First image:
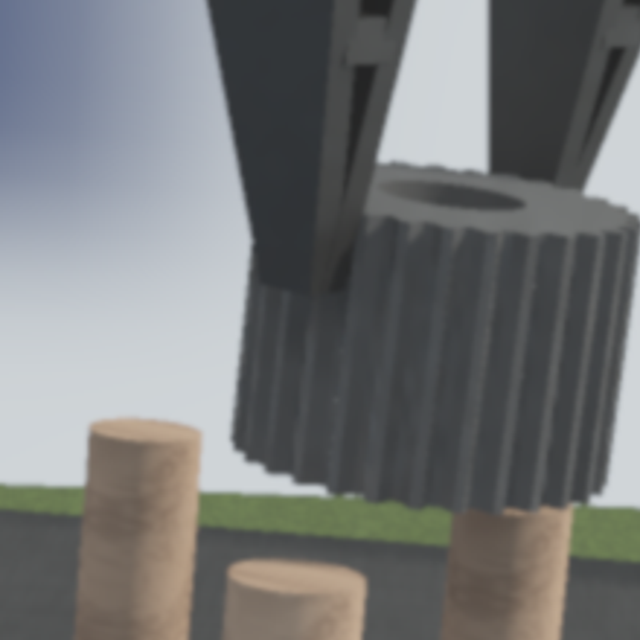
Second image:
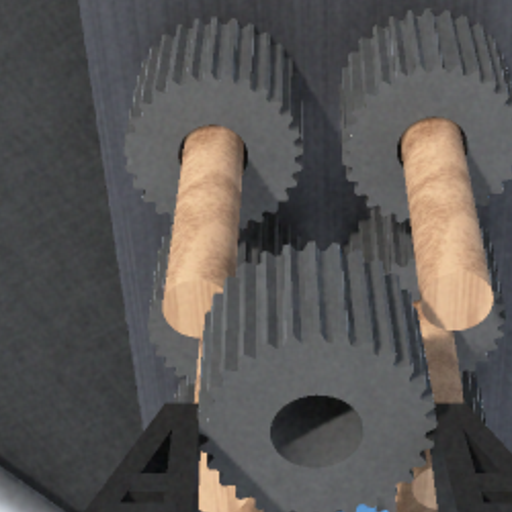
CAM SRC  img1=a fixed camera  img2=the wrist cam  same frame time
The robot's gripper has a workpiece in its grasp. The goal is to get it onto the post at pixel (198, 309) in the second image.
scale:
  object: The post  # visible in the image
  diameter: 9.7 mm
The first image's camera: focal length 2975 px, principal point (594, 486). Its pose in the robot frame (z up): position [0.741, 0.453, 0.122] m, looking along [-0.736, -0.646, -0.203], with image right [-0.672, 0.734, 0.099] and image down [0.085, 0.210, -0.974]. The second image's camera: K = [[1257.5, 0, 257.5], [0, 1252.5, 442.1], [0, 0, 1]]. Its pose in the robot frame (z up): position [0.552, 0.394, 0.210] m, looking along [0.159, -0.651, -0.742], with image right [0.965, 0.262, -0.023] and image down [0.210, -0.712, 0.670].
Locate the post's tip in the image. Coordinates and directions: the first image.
(513, 501)

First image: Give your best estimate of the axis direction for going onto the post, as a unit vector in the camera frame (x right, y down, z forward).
[-0.10, 0.97, 0.20]

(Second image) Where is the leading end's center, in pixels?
(311, 336)

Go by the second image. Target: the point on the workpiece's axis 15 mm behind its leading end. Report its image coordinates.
(315, 404)

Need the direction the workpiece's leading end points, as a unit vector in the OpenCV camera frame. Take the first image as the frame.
[-0.13, 0.96, 0.25]

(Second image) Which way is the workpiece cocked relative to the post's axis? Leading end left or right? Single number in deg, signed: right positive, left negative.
-1

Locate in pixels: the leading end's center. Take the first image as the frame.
(419, 460)

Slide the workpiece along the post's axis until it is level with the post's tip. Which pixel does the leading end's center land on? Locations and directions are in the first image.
(413, 528)

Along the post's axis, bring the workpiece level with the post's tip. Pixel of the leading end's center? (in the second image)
(310, 312)

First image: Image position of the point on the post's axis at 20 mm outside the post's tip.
(536, 256)

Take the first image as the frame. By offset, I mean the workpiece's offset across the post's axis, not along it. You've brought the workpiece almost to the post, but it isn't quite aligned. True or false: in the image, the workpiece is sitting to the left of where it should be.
True

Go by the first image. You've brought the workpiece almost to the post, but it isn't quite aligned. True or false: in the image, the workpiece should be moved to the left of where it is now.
False

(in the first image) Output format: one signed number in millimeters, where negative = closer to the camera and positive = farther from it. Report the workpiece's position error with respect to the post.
-13.4
